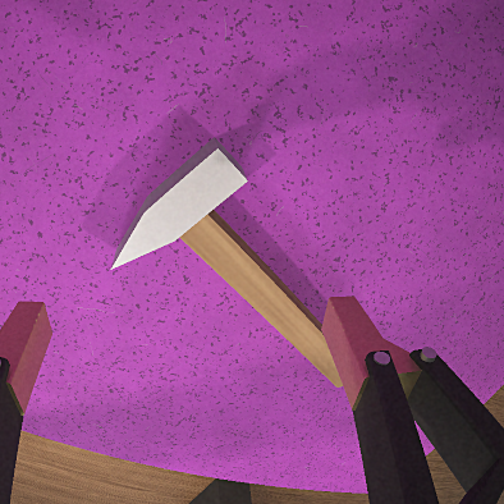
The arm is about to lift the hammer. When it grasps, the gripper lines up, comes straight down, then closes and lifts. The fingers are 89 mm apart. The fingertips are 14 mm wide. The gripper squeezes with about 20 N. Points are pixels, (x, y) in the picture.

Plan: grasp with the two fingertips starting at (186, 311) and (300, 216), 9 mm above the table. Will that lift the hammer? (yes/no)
yes
